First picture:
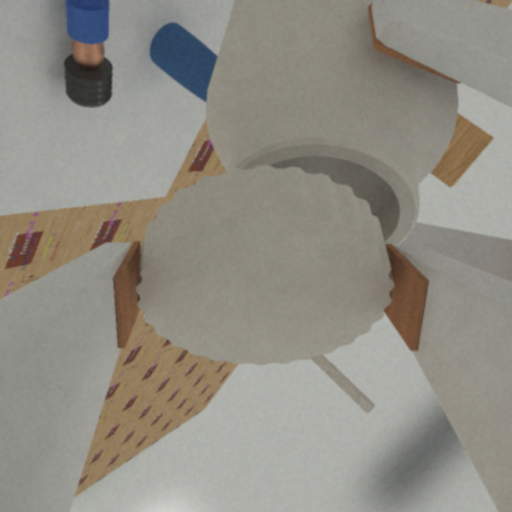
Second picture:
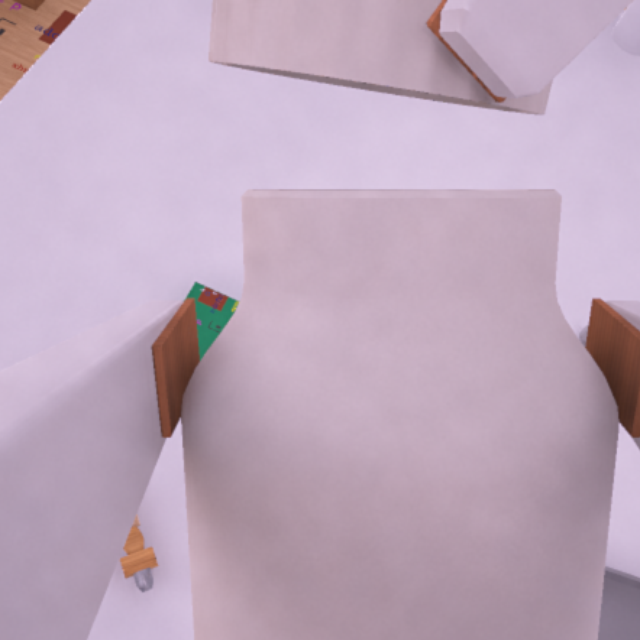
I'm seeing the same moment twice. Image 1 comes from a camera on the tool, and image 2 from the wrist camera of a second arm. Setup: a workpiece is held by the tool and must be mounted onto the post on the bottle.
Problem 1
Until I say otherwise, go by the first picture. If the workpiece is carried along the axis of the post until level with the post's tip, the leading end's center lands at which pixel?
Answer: x=270, y=205
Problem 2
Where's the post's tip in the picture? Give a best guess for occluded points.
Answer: x=316, y=215
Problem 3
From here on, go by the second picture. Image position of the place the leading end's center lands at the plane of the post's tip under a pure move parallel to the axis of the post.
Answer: x=375, y=189
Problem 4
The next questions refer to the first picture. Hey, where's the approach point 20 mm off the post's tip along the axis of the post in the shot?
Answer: x=310, y=281
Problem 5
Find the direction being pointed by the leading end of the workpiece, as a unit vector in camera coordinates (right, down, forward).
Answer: [0.01, -0.78, 0.63]
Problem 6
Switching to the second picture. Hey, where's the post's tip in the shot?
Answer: x=398, y=189
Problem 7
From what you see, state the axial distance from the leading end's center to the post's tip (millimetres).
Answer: 16.4 mm
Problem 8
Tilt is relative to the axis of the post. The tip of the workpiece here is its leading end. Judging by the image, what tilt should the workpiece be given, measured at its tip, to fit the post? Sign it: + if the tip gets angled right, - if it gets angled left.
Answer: 9°
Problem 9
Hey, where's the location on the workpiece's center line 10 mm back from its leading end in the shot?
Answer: x=386, y=24
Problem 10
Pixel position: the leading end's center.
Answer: x=376, y=89
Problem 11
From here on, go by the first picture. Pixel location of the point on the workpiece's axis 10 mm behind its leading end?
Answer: x=262, y=291
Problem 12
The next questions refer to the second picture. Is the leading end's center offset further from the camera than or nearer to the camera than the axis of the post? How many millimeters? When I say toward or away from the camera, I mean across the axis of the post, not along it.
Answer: Further, 11.4 mm
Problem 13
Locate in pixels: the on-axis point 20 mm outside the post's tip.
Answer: x=401, y=52
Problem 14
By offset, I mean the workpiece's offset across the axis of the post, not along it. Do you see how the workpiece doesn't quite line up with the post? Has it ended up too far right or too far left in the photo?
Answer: It's ended up too far left.
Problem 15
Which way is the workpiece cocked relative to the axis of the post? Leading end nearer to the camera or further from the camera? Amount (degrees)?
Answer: Further, 6 deg
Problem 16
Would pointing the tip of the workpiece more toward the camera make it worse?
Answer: No
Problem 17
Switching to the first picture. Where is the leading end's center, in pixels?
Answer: x=261, y=257
